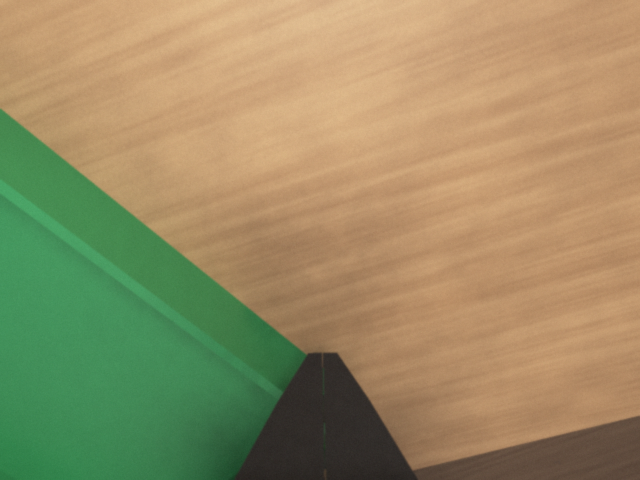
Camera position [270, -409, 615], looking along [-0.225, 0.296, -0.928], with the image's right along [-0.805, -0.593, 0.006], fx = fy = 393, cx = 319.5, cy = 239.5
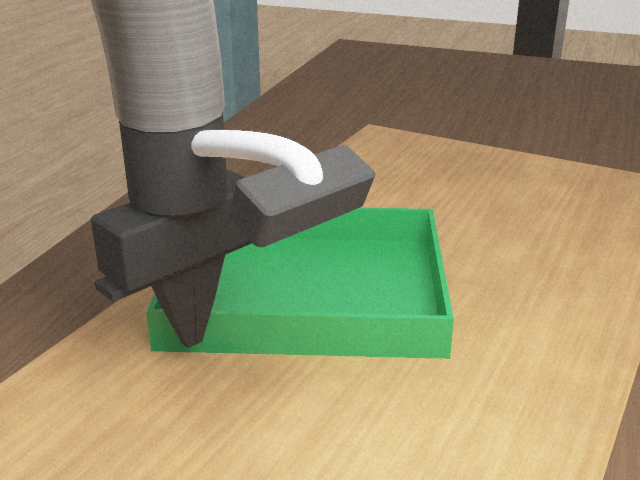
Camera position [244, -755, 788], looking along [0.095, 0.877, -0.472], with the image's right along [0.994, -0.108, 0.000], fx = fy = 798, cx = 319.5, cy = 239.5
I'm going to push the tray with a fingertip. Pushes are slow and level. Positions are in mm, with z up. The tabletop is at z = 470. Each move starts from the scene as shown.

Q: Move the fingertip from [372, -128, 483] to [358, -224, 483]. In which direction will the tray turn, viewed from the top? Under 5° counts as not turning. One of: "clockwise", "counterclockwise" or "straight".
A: clockwise

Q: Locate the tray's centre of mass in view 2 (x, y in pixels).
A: [306, 280]

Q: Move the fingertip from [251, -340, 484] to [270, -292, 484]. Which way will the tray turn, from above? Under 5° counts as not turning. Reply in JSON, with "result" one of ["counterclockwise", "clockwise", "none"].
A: {"result": "none"}

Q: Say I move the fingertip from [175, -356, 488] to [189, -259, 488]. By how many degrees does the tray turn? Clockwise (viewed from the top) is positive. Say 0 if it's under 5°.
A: 19

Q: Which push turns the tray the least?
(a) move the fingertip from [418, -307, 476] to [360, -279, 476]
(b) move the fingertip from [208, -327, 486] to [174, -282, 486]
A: (a)

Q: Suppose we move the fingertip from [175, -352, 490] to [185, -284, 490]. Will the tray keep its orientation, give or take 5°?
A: No

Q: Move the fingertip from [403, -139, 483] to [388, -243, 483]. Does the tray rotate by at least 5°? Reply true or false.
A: true

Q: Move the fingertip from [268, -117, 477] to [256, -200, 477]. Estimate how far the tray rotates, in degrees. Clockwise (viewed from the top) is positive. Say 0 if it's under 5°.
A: -15

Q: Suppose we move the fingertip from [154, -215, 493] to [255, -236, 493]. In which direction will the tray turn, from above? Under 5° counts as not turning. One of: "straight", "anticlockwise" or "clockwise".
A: straight

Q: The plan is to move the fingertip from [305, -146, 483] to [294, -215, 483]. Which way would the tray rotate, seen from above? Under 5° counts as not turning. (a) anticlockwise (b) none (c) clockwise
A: b

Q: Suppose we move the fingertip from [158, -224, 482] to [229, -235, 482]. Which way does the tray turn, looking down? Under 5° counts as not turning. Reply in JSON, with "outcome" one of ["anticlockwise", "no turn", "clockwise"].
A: {"outcome": "no turn"}

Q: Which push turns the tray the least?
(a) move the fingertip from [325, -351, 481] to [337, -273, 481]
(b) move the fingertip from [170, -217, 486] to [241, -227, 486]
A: (b)
